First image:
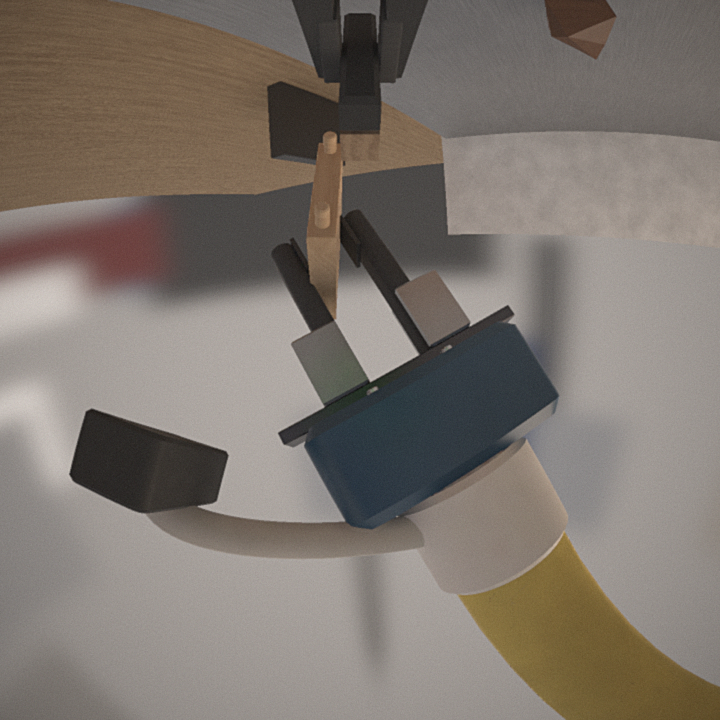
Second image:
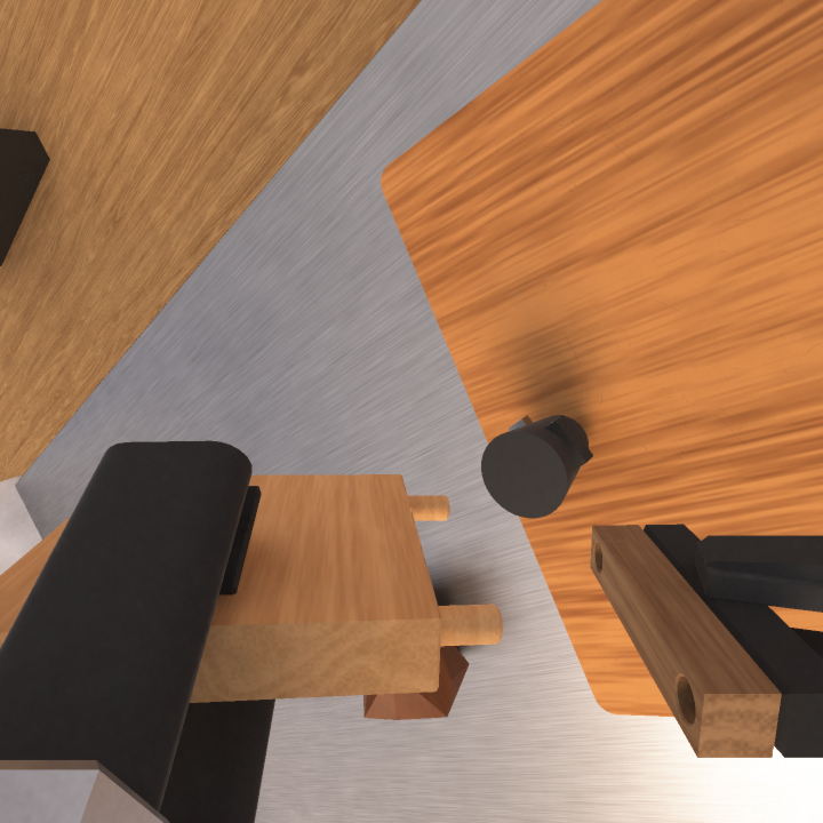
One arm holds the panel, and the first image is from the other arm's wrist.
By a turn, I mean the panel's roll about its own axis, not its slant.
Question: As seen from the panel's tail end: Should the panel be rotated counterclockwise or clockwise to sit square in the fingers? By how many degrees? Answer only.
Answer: 30° clockwise
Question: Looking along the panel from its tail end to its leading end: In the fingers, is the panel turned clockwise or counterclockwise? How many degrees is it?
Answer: 30° counterclockwise
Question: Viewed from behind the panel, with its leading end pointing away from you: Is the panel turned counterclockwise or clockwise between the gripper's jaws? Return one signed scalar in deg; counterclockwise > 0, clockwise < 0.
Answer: 30
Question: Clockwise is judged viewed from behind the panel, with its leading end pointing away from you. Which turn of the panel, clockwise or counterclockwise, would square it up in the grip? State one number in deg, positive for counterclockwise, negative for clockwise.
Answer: -30
